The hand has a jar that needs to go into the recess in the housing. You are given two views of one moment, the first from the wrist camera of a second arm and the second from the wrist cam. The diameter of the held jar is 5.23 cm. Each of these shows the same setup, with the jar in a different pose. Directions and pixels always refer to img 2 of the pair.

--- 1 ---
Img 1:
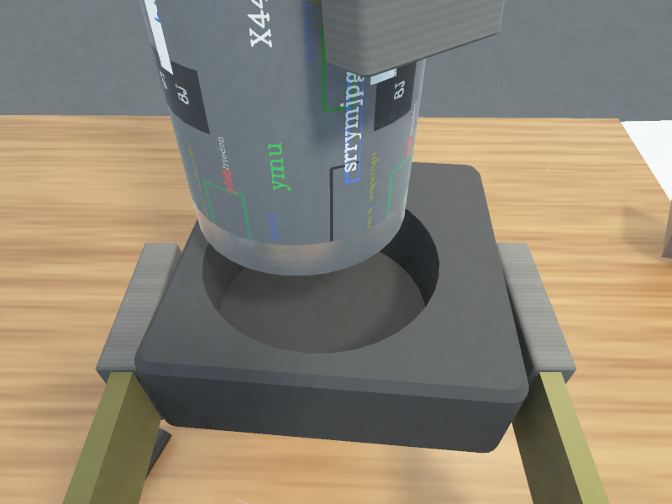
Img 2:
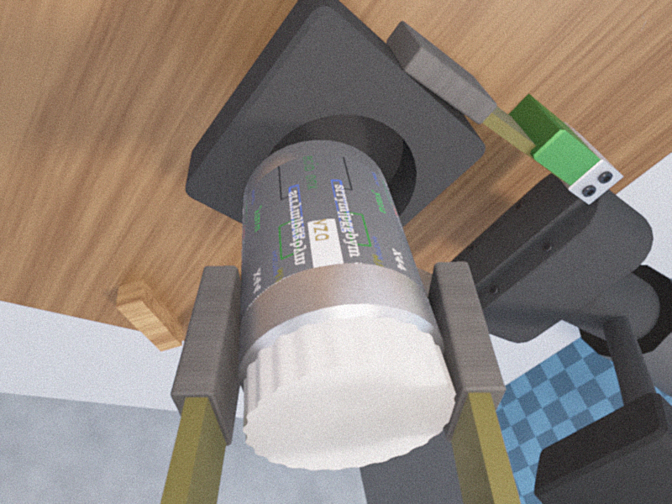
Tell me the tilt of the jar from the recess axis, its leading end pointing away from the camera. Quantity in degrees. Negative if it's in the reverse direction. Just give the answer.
0

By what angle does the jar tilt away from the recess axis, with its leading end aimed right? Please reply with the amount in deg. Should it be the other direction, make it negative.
0

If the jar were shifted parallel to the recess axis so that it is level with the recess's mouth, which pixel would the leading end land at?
(313, 187)

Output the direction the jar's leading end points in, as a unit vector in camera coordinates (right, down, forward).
[-0.13, -0.68, 0.72]

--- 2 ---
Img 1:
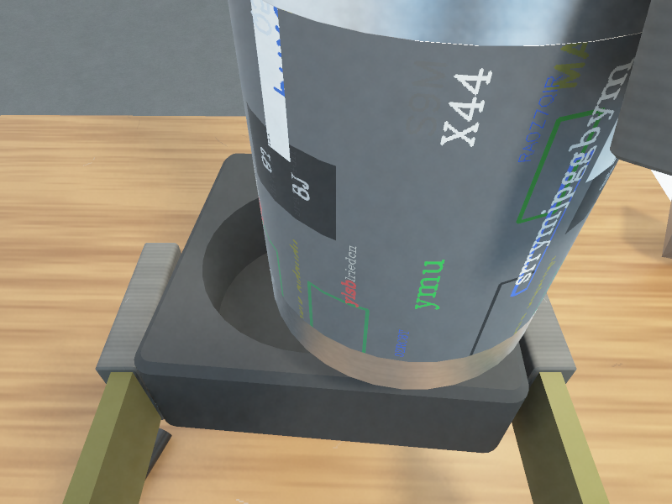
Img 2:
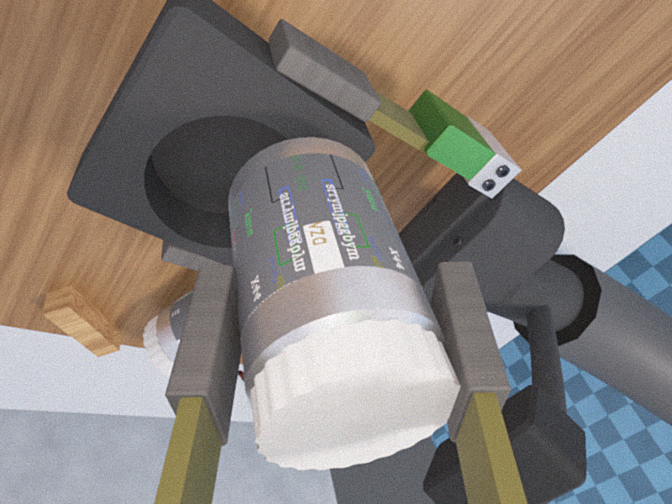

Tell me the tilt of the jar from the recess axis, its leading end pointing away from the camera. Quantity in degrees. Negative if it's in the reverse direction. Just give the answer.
-2

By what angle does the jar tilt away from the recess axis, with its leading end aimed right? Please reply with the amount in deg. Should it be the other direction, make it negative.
-2

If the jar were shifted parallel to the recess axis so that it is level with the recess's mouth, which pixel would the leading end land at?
(297, 177)

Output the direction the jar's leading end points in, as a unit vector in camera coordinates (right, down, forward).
[-0.21, -0.70, 0.68]

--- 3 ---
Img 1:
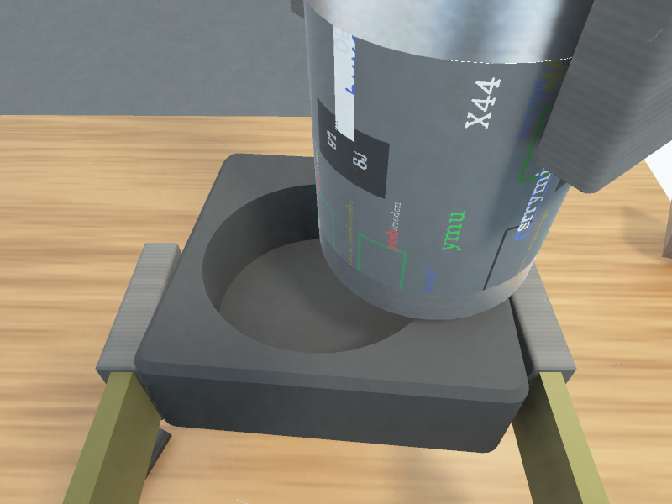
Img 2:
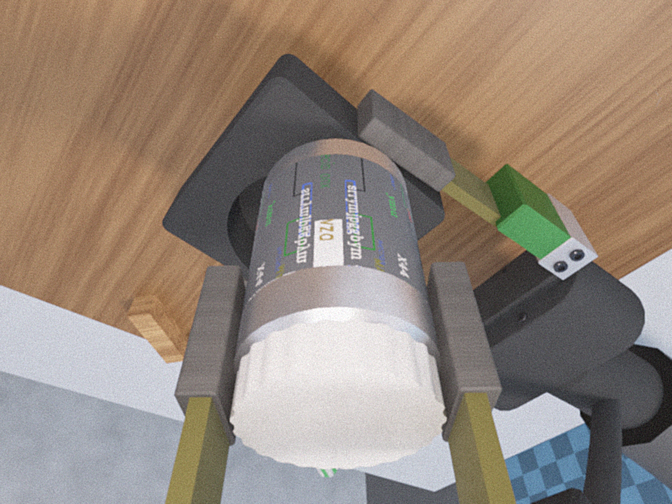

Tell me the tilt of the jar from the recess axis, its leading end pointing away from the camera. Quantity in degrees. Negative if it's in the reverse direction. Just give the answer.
-4

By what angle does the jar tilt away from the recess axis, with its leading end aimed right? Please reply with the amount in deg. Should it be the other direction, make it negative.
-4

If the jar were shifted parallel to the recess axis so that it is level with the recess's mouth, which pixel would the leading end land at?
(335, 191)

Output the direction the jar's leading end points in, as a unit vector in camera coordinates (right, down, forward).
[-0.01, -0.69, 0.72]

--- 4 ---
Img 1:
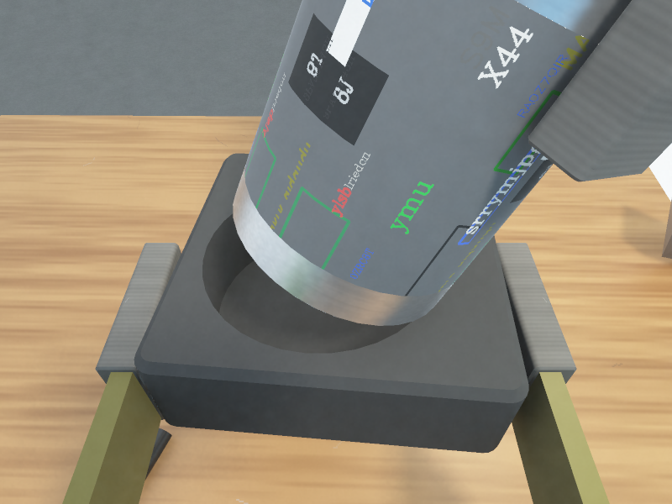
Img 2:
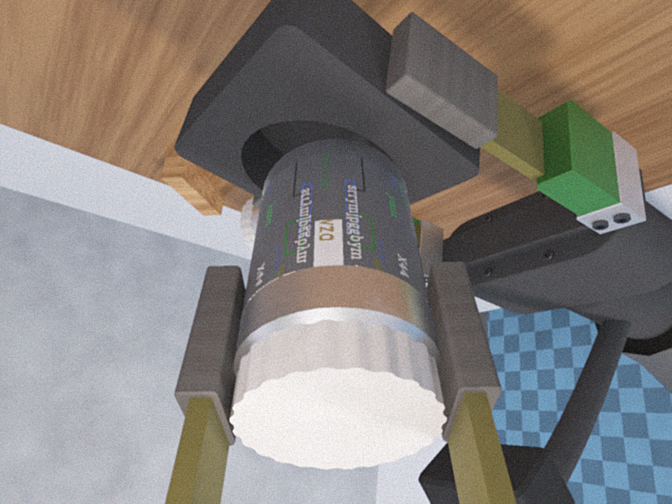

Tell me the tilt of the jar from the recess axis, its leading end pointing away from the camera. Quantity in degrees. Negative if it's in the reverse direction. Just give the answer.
22

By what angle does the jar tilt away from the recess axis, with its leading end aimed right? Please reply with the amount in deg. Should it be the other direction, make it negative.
-7

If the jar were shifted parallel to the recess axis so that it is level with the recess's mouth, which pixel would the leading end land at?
(339, 176)

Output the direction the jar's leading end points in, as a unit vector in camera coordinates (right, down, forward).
[-0.01, -0.69, 0.72]
